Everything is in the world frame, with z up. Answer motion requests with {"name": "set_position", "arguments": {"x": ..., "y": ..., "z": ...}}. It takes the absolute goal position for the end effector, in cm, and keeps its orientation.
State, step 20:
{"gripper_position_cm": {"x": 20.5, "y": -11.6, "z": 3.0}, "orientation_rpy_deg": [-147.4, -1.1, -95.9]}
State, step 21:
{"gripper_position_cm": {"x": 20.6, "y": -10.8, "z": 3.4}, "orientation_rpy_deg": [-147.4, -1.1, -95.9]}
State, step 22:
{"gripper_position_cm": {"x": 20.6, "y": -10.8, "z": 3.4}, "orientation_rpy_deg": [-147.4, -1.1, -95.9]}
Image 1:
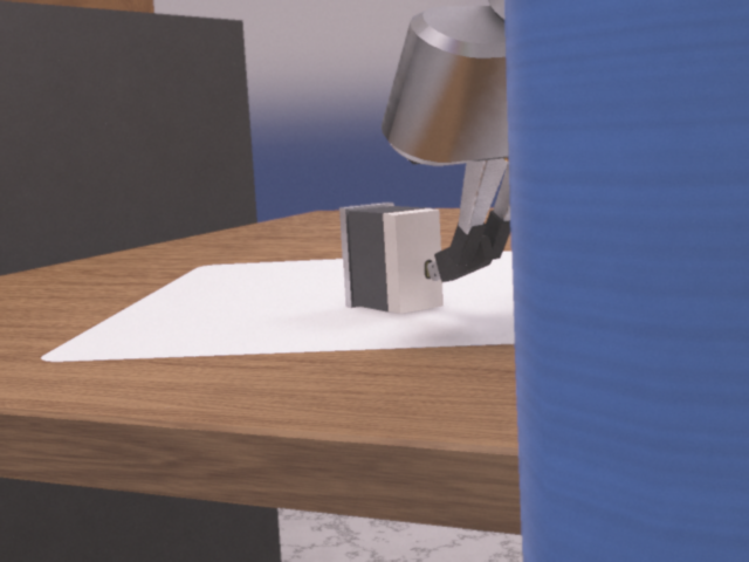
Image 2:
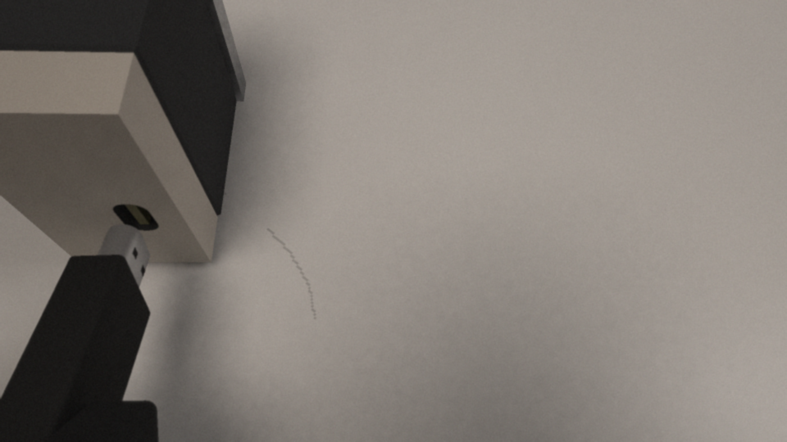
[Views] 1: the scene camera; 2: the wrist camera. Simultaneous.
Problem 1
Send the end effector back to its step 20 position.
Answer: {"name": "set_position", "arguments": {"x": 20.5, "y": -11.6, "z": 3.0}}
